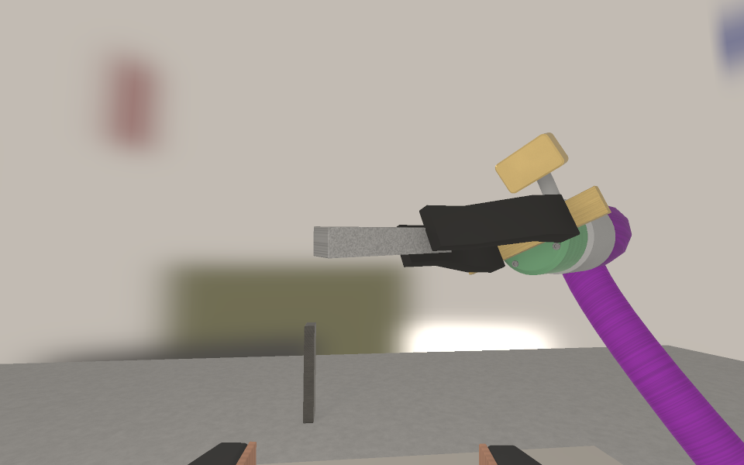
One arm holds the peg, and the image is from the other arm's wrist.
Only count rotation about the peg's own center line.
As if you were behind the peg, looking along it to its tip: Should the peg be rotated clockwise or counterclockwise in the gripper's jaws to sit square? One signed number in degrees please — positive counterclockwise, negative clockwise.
-26
